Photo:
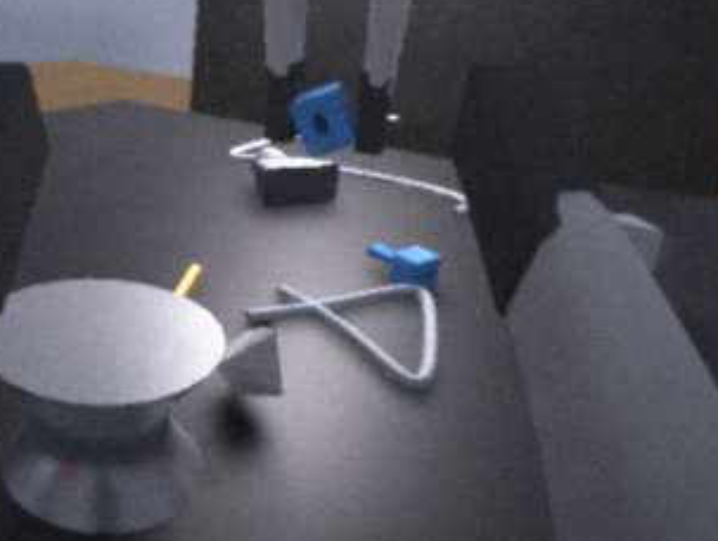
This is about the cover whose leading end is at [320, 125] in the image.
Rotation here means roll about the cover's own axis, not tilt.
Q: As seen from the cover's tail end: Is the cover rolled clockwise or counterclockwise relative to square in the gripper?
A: Clockwise
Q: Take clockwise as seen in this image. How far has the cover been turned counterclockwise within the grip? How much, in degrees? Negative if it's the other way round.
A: 26
